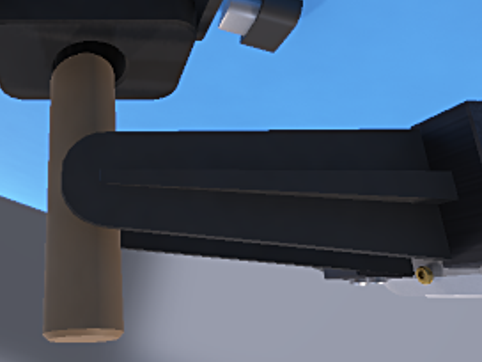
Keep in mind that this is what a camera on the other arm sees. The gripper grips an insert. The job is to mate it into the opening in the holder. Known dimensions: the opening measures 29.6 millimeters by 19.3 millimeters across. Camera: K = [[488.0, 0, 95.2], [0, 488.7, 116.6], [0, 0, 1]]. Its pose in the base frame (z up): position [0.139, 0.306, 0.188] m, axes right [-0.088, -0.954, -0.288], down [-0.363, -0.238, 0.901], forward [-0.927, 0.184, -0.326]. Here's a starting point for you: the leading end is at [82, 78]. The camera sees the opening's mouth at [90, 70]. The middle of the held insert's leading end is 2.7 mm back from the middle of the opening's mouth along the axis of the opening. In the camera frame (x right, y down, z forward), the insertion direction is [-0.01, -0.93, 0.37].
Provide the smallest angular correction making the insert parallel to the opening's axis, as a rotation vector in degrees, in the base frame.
[-1, -6, -2]
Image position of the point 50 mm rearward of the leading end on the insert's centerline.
[82, 267]
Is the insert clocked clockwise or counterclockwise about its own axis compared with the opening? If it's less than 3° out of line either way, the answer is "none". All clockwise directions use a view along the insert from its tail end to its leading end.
Clockwise
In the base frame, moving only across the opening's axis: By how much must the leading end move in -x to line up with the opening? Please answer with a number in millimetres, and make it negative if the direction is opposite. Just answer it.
0
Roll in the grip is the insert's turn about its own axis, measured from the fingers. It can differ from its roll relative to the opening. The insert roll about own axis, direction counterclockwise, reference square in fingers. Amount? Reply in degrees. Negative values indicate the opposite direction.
-0.7
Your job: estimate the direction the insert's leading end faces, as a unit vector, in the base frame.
[-0.10, 0.31, -0.94]
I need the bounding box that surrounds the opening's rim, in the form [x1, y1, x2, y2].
[55, 43, 126, 92]
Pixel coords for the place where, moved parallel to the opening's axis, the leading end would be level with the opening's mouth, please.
[82, 70]
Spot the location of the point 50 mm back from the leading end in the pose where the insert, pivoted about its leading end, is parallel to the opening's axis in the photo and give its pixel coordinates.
[81, 270]
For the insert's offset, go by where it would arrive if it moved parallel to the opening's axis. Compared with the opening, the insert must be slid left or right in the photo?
Right
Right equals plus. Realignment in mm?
2 mm
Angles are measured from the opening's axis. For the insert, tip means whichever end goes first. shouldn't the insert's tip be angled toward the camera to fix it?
yes
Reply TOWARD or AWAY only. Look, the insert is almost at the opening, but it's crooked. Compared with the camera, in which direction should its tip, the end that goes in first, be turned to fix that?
TOWARD
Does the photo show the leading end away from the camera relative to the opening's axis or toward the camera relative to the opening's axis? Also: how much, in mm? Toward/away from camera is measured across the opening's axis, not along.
0 mm
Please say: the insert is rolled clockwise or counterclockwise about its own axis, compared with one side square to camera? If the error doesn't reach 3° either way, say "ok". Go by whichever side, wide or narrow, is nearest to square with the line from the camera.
Clockwise
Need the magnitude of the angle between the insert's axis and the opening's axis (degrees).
6.1°
